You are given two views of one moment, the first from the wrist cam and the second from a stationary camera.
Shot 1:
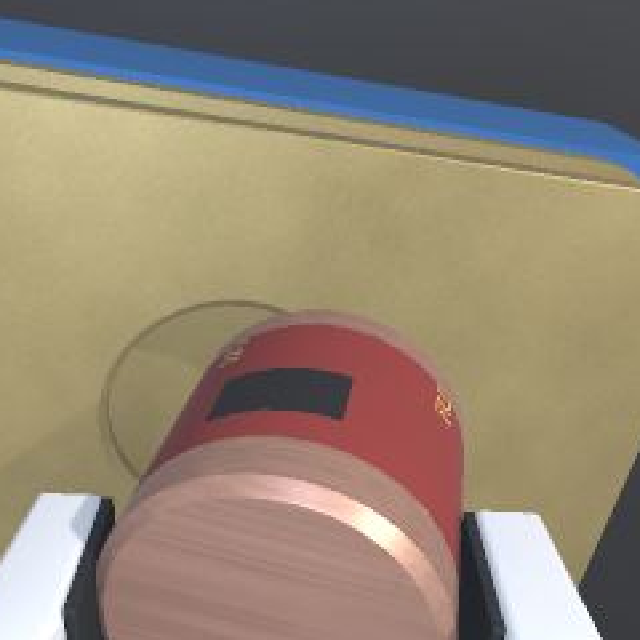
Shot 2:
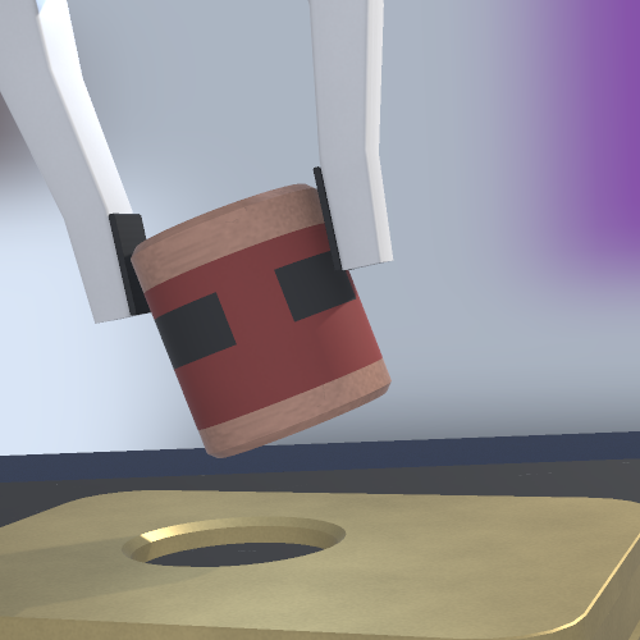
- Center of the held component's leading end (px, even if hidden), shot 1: (327, 431)
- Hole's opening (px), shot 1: (228, 420)
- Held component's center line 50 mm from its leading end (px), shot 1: (271, 622)
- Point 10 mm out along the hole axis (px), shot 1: (233, 446)
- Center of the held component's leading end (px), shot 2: (302, 424)
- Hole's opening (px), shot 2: (234, 539)
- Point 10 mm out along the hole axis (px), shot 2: (232, 498)
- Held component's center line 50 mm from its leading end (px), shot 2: (226, 229)
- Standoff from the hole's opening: 25.4 mm
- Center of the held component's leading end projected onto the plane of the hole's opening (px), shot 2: (308, 528)
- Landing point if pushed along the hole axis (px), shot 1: (303, 367)
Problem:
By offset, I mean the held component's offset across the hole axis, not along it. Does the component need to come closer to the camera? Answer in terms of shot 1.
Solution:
No.
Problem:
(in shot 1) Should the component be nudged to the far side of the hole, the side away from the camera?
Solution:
Yes
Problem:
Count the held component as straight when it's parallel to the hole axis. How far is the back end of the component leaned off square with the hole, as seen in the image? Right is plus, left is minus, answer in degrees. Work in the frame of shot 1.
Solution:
-18°
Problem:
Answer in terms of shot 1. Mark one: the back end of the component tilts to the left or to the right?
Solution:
left
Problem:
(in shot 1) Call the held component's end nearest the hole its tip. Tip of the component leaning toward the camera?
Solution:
No
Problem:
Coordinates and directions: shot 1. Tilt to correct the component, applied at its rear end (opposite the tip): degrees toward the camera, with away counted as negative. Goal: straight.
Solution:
-5°
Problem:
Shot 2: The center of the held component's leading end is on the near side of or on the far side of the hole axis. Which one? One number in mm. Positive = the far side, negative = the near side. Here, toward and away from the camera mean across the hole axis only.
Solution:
+7.2
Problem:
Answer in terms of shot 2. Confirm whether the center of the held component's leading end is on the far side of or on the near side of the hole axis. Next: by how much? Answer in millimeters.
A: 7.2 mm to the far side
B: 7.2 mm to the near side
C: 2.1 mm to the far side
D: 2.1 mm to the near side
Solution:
A
